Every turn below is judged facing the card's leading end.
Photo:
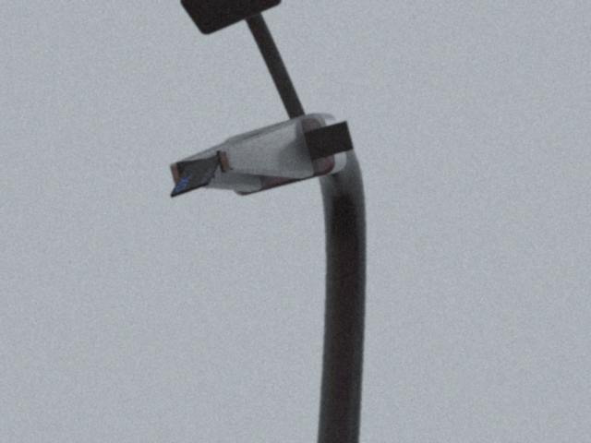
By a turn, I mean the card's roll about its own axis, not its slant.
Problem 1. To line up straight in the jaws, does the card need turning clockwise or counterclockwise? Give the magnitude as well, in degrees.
Clockwise, 4.2 degrees
